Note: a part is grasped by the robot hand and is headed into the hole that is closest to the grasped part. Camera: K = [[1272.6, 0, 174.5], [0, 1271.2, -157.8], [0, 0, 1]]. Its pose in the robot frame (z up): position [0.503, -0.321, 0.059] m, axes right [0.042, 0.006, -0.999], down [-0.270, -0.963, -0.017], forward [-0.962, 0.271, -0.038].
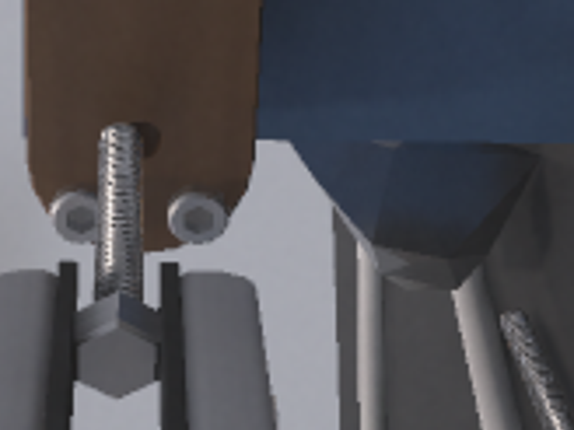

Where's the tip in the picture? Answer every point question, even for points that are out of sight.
[121, 139]
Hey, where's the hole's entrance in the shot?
[139, 140]
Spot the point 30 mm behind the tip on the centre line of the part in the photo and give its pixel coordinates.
[117, 359]
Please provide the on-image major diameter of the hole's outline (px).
45 px
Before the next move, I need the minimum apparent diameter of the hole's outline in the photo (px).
39 px
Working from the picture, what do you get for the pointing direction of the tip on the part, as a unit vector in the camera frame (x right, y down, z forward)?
[-0.03, -0.31, 0.95]
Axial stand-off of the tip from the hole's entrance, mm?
3 mm
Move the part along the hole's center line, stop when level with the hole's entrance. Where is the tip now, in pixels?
[121, 125]
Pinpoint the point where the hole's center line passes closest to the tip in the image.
[139, 155]
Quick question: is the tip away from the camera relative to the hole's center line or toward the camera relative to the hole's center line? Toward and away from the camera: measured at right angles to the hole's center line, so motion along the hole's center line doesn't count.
toward
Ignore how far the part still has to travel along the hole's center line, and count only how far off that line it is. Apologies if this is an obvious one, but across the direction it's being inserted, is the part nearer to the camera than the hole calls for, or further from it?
nearer
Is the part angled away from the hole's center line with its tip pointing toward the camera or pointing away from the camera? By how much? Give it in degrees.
0°
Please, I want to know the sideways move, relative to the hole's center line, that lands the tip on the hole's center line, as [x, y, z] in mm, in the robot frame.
[-0.9, -1.4, -1.8]
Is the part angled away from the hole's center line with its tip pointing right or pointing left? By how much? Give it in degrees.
0°
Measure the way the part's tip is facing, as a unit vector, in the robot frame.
[-0.83, 0.55, 0.00]
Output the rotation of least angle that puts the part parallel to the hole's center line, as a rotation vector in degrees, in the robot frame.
[0, 0, 0]
